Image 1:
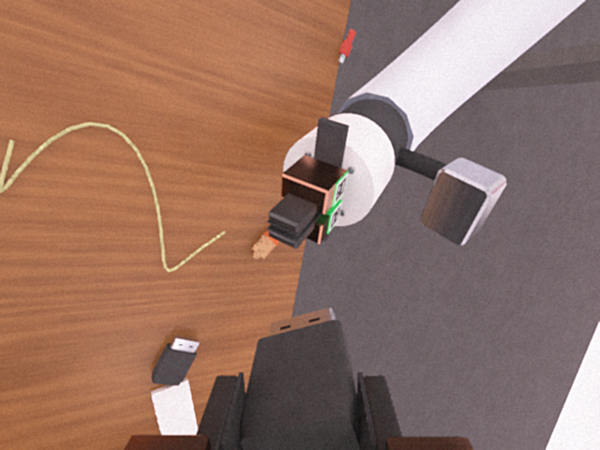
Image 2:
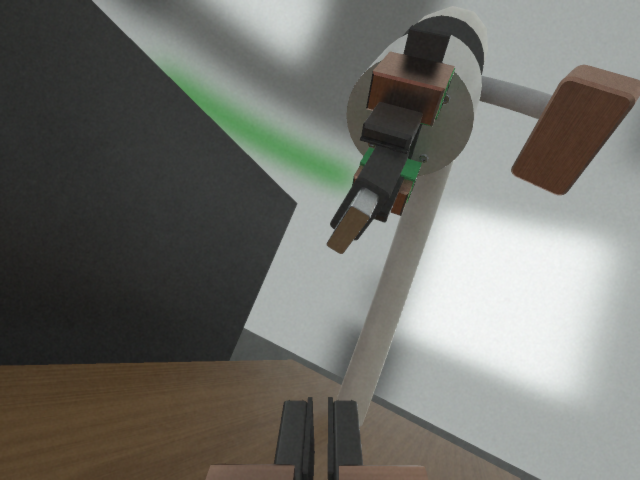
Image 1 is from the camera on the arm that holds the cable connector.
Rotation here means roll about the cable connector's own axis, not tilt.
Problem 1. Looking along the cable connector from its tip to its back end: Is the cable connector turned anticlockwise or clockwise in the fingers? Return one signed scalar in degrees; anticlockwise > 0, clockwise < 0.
-16.7

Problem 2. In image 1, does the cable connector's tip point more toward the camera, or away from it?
Away

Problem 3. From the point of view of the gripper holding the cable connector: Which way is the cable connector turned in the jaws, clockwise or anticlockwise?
Anticlockwise

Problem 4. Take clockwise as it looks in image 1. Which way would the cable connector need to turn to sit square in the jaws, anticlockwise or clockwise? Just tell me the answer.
Clockwise
